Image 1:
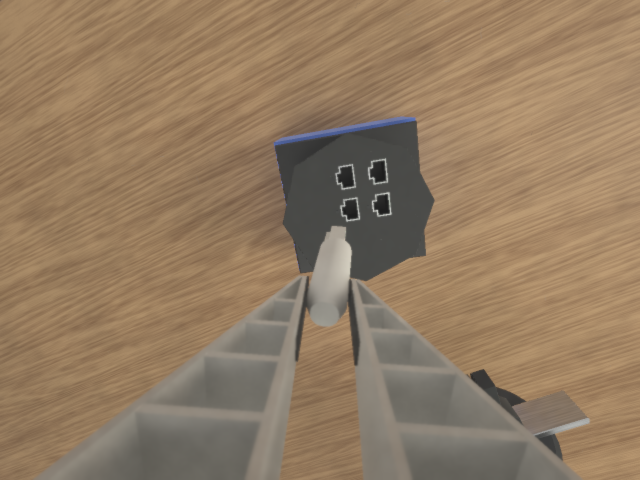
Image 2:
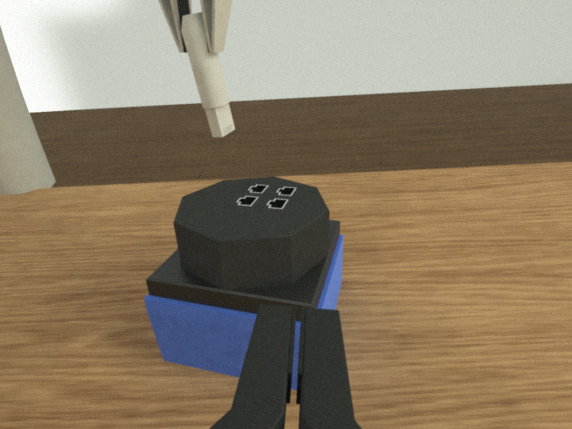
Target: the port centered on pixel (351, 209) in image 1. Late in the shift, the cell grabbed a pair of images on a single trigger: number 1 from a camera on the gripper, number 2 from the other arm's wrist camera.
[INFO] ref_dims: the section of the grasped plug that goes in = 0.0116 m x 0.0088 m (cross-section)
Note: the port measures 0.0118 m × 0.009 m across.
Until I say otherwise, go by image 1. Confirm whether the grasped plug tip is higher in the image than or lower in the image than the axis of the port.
Lower

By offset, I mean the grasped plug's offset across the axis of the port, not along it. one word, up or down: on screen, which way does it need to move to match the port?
up

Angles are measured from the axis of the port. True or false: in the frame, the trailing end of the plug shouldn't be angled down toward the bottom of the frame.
True

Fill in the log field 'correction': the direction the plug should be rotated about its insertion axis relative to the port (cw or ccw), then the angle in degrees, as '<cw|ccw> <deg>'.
ccw 13

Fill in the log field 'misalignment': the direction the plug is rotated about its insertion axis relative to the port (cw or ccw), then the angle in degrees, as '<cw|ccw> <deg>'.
cw 13

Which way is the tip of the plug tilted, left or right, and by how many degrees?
Right, 5 degrees

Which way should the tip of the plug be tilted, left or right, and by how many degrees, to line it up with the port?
Left, 5 degrees
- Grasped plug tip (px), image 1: (338, 237)
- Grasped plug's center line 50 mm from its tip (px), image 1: (326, 301)
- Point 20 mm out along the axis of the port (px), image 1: (354, 217)
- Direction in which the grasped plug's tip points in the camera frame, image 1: [0.13, -0.42, 0.90]
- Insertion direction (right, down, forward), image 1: [0.03, -0.30, 0.95]
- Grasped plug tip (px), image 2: (224, 133)
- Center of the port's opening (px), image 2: (248, 200)
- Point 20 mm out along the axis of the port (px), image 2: (245, 168)
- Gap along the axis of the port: 39.9 mm
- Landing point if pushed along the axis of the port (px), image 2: (230, 201)
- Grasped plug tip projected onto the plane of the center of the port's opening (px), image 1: (336, 218)

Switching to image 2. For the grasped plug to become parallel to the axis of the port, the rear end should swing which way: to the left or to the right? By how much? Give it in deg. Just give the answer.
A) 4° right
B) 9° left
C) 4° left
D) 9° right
D
